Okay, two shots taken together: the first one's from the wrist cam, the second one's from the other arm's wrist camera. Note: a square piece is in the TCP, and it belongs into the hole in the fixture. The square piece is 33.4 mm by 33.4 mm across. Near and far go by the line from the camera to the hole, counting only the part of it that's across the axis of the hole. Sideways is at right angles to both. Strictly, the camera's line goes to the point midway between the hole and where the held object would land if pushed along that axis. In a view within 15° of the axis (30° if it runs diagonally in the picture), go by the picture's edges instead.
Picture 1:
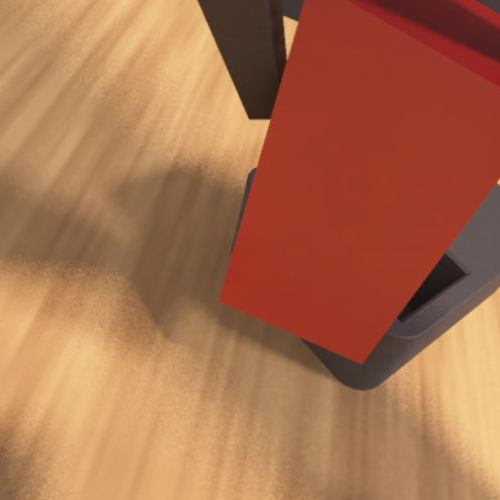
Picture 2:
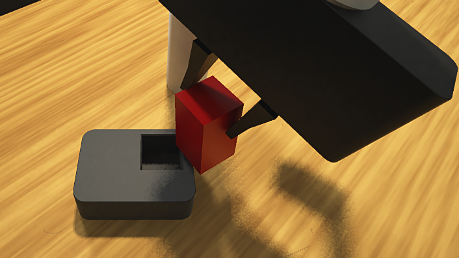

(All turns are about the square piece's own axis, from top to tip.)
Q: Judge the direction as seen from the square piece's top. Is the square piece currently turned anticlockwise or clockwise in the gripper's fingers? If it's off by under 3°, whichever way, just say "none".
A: Clockwise
